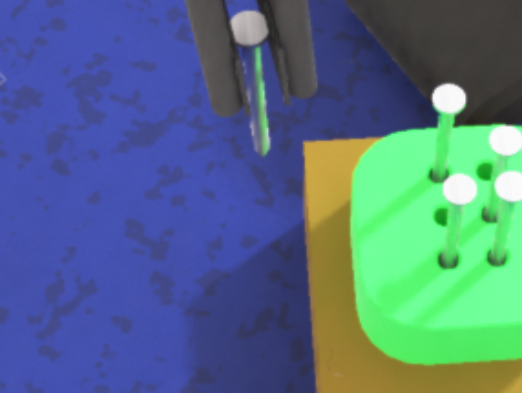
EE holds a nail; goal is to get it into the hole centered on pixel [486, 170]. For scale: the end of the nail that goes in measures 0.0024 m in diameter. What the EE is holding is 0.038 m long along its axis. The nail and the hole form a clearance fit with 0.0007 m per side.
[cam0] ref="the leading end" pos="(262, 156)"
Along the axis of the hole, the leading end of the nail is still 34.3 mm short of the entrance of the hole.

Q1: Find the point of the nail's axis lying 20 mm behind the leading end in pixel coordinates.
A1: (255, 94)
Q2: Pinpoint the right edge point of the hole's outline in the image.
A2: (497, 171)
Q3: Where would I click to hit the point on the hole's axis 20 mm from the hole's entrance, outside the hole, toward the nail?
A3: (497, 112)
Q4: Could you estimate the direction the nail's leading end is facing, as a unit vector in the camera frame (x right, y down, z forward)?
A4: [-0.01, 0.40, 0.92]
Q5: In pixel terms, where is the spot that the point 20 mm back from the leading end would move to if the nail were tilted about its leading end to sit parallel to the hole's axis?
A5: (258, 88)
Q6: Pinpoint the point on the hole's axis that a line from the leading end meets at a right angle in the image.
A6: (505, 65)
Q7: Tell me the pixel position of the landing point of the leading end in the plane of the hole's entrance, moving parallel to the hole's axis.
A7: (268, 255)
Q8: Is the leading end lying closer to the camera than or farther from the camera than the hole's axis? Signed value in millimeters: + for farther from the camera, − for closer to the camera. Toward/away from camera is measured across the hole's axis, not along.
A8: -19.6
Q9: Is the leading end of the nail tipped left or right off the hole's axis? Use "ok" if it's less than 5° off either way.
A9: ok
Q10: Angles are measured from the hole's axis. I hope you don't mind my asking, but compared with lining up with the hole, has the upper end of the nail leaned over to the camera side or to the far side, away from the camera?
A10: Camera side
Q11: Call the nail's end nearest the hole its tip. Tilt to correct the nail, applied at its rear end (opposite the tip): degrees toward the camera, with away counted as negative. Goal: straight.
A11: -3°
